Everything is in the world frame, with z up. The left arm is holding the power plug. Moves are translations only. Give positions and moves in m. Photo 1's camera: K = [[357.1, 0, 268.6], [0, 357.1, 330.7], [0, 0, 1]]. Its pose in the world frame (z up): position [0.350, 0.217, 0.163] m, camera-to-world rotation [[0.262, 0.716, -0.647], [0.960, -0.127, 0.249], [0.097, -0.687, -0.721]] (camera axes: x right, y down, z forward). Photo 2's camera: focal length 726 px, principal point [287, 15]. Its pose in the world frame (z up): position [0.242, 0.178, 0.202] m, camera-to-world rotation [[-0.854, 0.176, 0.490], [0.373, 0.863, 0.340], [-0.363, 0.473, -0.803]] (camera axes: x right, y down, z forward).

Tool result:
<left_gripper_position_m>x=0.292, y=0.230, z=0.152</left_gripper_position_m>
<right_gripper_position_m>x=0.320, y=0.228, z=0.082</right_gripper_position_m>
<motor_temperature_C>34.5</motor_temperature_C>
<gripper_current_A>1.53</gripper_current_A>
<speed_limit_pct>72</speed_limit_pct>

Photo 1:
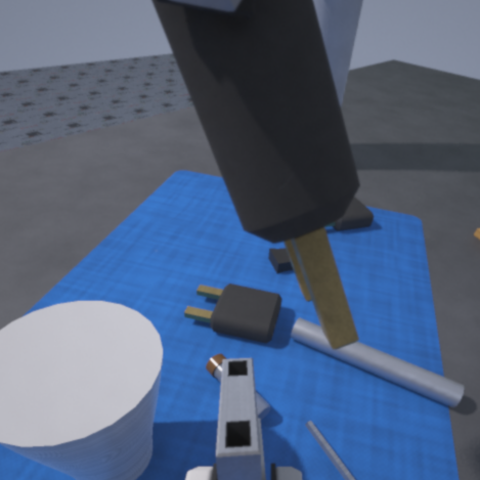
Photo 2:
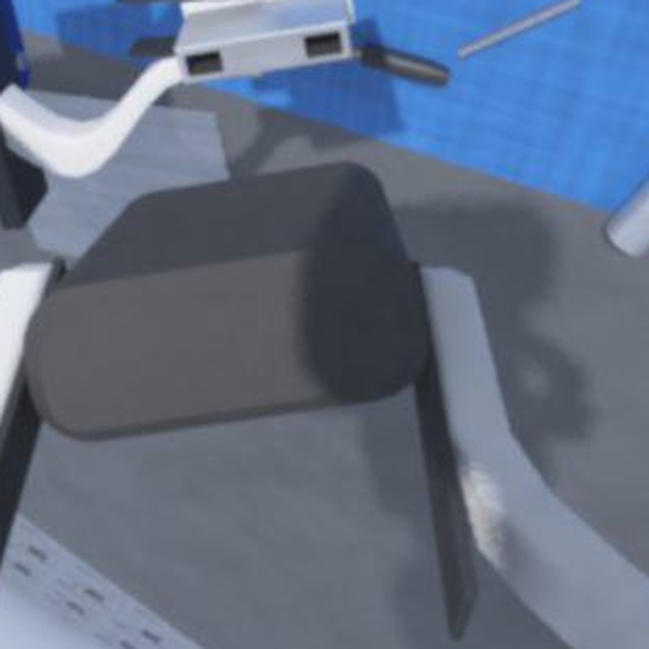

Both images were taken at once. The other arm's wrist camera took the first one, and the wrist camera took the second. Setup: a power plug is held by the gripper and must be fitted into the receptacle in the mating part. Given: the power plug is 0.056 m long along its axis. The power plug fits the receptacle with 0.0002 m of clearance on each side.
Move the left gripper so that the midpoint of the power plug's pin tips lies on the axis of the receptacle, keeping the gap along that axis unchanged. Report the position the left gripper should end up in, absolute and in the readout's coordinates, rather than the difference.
x=0.287, y=0.214, z=0.150
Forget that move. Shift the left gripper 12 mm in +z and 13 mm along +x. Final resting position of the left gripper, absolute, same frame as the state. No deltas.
x=0.305, y=0.230, z=0.164
